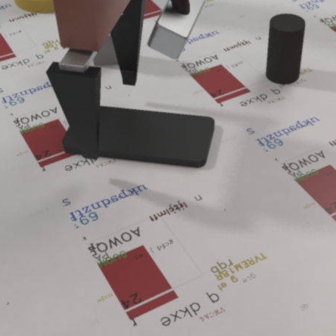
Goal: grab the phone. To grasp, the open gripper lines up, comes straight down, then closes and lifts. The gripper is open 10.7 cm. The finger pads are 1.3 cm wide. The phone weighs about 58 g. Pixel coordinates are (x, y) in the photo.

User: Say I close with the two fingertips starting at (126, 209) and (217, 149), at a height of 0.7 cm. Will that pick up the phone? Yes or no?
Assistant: No
